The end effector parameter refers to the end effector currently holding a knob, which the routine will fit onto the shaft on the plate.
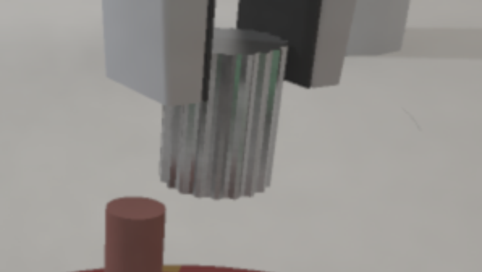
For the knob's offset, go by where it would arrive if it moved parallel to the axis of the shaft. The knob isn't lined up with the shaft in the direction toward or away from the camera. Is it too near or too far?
Too far
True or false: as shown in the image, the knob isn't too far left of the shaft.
True
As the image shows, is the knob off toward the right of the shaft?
Yes
